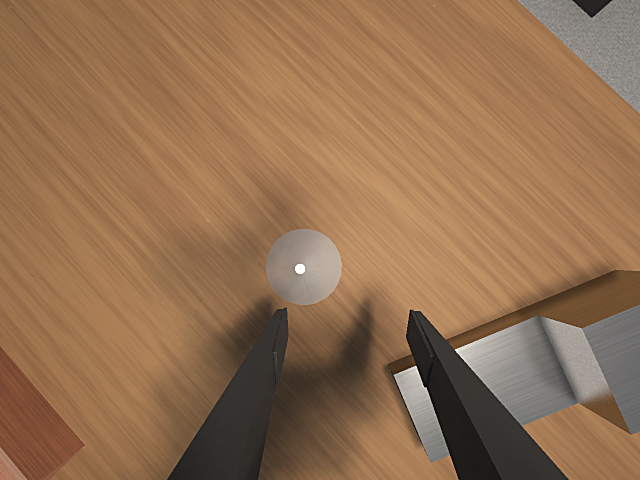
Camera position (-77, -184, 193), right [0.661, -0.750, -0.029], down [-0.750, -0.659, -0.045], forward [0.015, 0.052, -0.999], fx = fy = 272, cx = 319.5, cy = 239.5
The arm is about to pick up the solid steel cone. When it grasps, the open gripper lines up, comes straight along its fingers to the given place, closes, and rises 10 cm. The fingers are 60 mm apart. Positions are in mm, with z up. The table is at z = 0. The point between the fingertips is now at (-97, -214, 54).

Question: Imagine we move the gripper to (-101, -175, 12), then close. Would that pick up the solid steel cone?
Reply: No

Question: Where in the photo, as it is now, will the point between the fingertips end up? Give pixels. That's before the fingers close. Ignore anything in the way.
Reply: (293, 270)

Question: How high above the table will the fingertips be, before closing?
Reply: 12 mm
